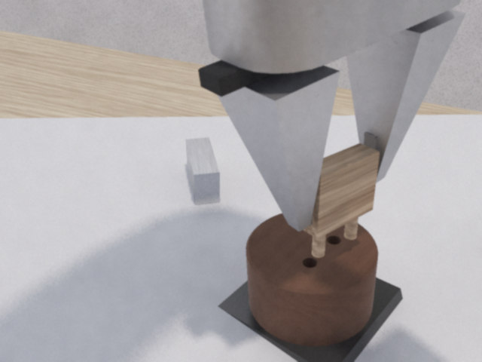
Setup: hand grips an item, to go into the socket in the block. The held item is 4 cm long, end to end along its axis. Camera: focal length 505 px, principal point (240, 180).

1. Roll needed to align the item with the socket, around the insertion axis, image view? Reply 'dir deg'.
ccw 12

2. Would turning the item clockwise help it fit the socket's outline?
No.

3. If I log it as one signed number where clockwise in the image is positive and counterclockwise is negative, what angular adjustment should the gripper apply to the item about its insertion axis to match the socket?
-12°

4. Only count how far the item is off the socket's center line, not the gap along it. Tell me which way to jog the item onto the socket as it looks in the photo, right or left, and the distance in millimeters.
Left, 5.0 millimeters

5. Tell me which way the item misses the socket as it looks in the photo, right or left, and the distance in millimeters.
Right, 5.0 millimeters

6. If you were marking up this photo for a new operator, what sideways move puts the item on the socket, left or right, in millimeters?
Left, 5.0 mm

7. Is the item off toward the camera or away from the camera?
toward the camera

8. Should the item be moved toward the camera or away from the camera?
away from the camera

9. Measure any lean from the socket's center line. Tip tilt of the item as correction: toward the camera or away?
As correction, the tip should be tilted 3° away from the camera.

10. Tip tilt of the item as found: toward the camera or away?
As found, the tip is tilted 3° toward the camera.
